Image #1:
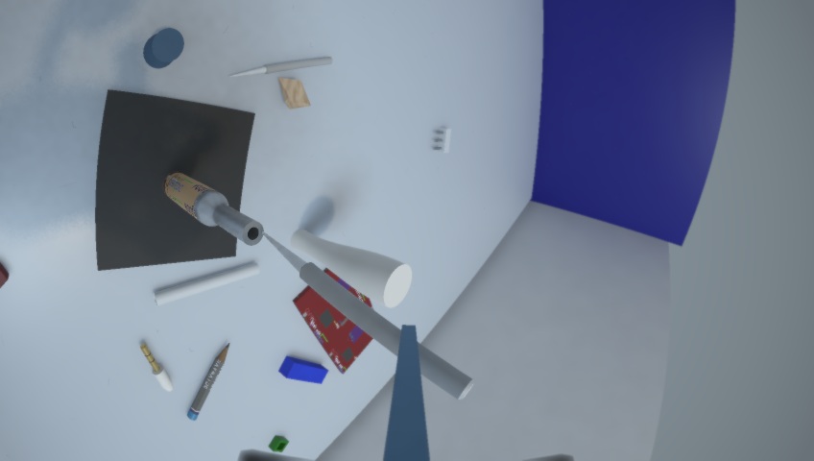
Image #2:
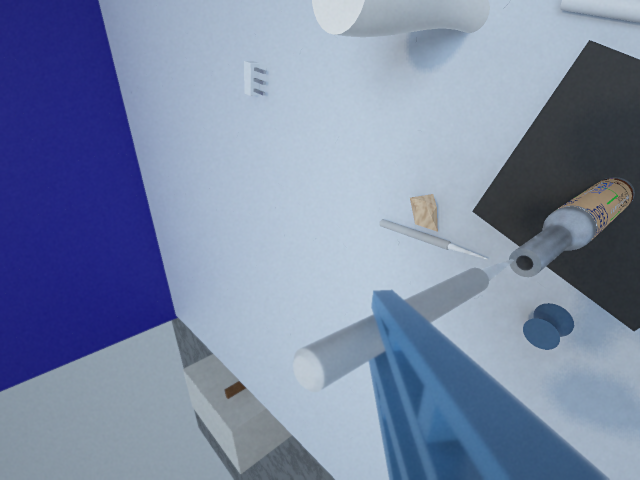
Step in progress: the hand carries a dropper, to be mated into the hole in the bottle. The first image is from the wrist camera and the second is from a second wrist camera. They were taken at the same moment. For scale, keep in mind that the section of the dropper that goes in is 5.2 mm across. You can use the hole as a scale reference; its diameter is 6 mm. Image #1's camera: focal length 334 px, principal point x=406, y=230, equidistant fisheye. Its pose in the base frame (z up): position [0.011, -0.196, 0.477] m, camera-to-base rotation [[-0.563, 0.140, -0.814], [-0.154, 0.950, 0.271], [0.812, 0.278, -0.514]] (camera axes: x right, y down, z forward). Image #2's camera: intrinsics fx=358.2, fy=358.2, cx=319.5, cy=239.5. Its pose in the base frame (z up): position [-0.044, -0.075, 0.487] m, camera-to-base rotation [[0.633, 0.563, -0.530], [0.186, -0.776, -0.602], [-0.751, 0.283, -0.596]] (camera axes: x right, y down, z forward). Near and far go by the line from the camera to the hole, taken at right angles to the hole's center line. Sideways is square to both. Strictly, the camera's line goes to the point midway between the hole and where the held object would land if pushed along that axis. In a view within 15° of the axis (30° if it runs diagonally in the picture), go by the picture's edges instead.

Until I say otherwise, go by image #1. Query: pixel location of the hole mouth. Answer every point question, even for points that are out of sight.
x=253, y=233

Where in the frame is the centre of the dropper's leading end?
x=262, y=231

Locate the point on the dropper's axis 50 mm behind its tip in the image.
x=335, y=294

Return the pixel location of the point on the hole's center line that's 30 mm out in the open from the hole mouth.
x=292, y=256

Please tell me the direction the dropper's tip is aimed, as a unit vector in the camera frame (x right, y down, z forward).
[-0.77, -0.44, 0.46]

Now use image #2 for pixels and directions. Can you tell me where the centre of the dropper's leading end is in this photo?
x=512, y=260

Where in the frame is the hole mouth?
x=524, y=263

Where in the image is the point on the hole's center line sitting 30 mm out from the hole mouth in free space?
x=486, y=292

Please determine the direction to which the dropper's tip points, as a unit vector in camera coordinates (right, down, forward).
[0.71, -0.14, 0.69]

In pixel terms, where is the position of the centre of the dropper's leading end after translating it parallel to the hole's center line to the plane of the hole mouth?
x=514, y=258

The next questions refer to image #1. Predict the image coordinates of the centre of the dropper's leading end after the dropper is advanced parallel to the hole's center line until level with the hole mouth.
x=260, y=230

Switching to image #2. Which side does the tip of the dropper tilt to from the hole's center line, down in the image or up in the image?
down

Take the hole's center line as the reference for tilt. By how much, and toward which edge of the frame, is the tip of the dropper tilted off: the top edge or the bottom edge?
10° toward the bottom edge

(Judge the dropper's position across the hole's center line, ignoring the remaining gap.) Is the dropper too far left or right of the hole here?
left

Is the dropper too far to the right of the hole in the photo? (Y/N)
N

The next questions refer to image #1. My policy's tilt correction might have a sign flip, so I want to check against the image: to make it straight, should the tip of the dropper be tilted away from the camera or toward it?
The tip should be tilted away from the camera.

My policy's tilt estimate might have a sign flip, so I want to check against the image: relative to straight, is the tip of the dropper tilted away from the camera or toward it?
The tip is tilted toward the camera.
